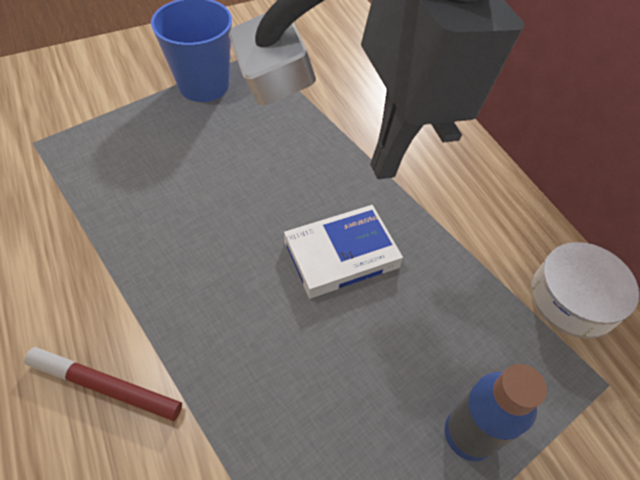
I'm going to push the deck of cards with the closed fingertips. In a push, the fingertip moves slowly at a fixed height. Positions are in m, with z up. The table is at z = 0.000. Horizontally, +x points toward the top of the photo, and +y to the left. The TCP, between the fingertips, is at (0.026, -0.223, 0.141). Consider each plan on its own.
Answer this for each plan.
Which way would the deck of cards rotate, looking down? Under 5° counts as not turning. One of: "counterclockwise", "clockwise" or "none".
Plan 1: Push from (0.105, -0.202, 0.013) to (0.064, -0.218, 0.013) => clockwise
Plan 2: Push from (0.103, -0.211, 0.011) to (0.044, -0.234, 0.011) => clockwise
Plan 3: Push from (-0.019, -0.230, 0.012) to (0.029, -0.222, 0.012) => counterclockwise
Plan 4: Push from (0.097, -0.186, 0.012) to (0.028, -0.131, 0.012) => counterclockwise
